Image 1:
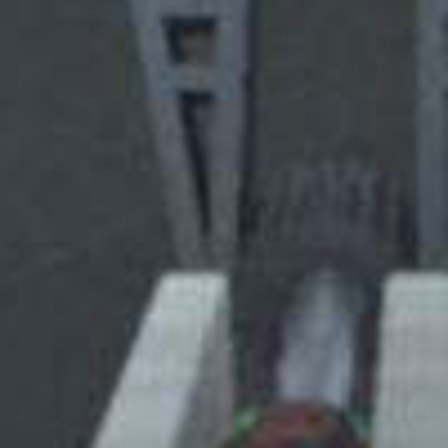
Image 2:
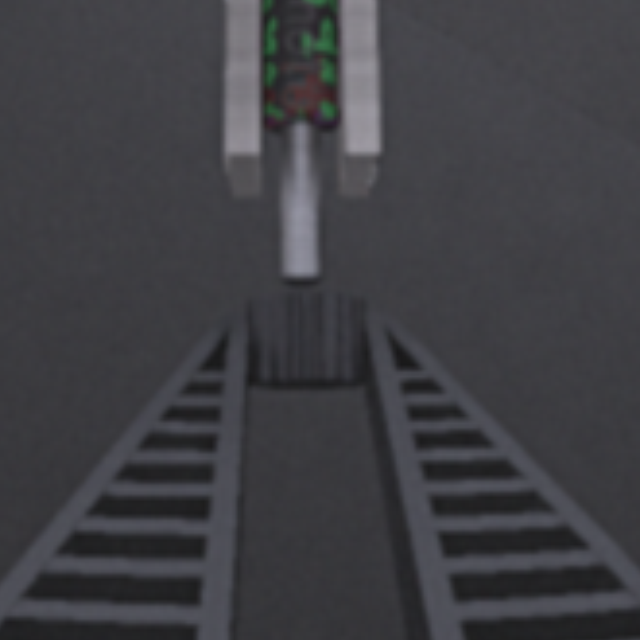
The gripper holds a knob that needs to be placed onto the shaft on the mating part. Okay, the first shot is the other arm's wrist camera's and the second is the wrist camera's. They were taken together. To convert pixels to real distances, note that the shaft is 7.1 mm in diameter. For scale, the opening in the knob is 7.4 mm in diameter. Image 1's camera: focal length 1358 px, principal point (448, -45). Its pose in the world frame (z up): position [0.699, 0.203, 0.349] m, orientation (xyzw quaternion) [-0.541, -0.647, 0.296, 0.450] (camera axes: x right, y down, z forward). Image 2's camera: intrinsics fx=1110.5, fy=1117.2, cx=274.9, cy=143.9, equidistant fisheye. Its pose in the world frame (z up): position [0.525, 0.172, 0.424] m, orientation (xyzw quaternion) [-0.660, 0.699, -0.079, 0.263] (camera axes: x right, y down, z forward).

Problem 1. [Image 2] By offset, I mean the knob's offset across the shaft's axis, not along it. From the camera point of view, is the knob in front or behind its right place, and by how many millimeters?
Behind, 2.1 mm
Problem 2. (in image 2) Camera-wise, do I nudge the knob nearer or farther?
nearer
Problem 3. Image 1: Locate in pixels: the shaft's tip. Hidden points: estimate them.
(328, 296)
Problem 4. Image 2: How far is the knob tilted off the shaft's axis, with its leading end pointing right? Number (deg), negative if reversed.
0.0
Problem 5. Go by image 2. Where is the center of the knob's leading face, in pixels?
(306, 302)
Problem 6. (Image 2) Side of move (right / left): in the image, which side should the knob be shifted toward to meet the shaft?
Left
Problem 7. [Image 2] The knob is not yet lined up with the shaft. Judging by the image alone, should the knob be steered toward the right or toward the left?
Toward the left
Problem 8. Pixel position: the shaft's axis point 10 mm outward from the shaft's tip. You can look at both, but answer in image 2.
(302, 343)
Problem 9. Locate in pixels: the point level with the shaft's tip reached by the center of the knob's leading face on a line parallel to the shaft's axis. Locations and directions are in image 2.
(306, 285)
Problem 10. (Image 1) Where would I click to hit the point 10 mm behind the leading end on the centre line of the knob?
(332, 253)
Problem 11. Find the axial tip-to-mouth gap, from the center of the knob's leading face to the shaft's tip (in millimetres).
2.8
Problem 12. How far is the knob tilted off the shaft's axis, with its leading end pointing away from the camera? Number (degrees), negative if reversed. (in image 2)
0.0
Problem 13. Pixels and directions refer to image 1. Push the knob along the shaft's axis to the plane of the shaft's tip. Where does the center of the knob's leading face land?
(321, 314)
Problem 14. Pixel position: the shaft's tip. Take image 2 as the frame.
(302, 283)
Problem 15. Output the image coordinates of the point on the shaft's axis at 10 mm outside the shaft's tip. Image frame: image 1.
(336, 248)
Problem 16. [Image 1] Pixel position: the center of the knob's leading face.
(324, 300)
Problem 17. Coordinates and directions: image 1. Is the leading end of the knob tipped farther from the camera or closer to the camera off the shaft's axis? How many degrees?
0.0°
